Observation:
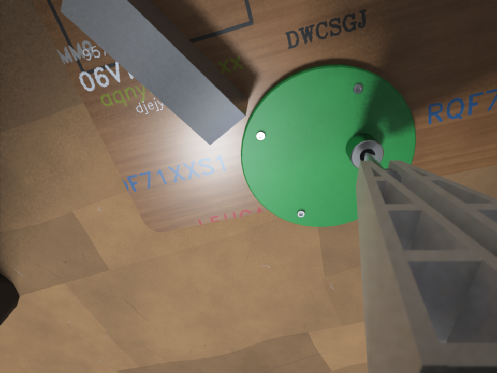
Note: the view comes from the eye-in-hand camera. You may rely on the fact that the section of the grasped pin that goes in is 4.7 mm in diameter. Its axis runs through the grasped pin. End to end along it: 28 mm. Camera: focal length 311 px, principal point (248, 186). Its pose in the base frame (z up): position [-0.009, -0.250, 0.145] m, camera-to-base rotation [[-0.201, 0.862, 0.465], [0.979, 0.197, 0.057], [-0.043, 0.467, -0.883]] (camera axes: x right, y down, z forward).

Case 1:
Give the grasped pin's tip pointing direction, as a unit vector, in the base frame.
[-0.01, 0.04, -1.00]
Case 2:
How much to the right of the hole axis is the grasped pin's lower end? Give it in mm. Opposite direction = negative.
-1.6
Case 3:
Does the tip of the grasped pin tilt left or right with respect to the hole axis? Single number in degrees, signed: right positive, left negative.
2
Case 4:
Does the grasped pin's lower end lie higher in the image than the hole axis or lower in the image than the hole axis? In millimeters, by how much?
Higher, 1.9 mm
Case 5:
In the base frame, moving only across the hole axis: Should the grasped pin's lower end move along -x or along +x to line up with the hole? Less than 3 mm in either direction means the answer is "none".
none
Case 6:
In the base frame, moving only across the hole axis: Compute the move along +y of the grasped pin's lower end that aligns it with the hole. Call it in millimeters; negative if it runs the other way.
2.0
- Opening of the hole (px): (367, 155)
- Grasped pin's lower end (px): (366, 153)
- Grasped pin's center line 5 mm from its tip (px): (369, 158)
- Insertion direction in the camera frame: [0.04, -0.47, 0.88]
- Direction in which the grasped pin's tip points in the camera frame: [0.08, -0.46, 0.88]
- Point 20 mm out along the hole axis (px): (383, 175)
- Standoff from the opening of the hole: 2.2 mm
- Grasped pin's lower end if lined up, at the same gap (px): (368, 157)
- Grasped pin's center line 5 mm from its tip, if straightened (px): (369, 158)
